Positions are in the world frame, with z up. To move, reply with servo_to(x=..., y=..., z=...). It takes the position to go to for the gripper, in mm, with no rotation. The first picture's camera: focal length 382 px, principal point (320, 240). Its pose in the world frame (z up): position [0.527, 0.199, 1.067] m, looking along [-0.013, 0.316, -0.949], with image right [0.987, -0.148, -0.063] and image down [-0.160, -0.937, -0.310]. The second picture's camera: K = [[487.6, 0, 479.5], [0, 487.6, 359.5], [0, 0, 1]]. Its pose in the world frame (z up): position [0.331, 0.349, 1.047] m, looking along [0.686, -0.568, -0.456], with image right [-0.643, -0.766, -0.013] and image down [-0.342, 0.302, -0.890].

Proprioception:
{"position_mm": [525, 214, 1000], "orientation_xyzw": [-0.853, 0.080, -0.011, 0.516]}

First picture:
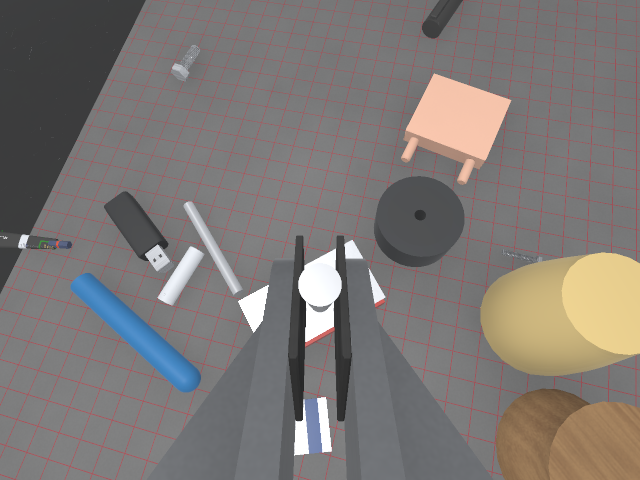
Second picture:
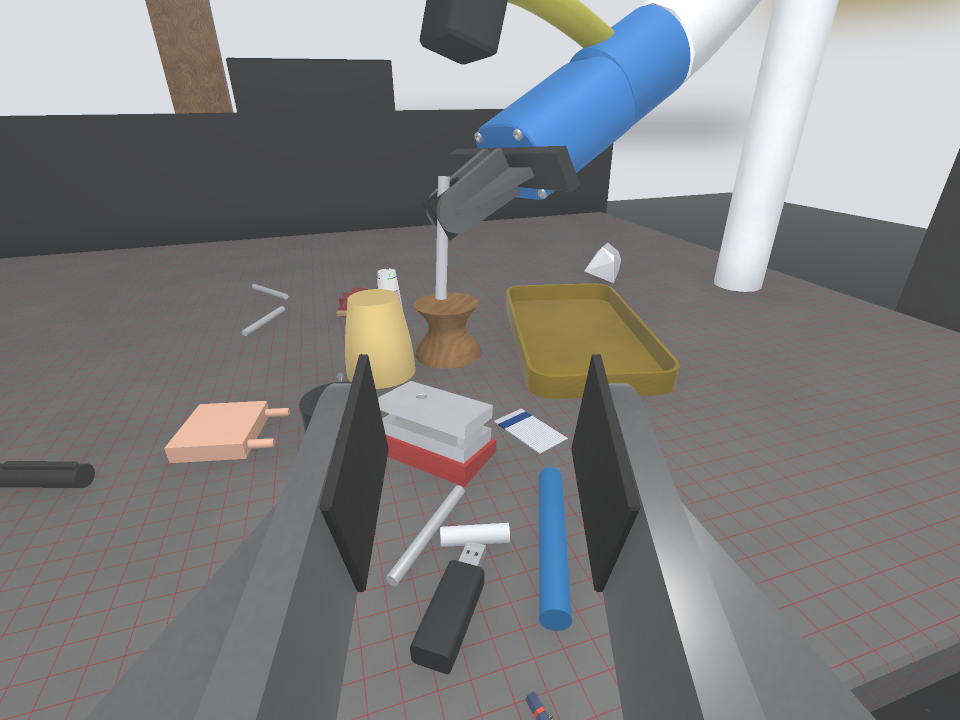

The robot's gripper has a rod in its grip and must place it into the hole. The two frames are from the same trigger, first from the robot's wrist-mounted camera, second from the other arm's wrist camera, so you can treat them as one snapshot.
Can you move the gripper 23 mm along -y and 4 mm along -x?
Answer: servo_to(x=521, y=191, z=1000)
